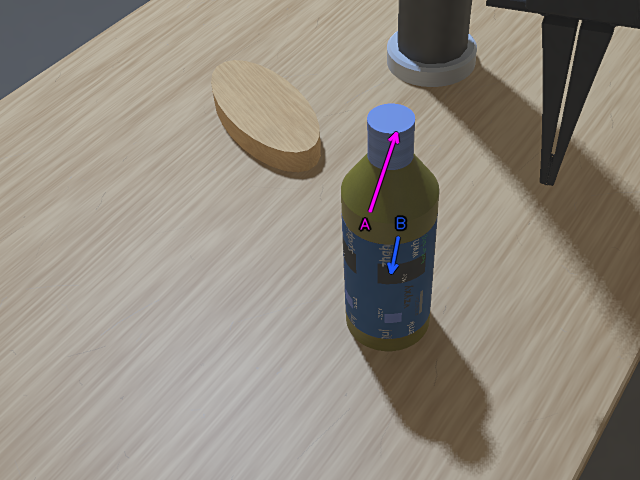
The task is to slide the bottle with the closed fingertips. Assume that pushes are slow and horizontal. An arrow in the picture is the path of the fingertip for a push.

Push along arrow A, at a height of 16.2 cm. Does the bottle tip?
Yes.

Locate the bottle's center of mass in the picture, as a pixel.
(388, 246)
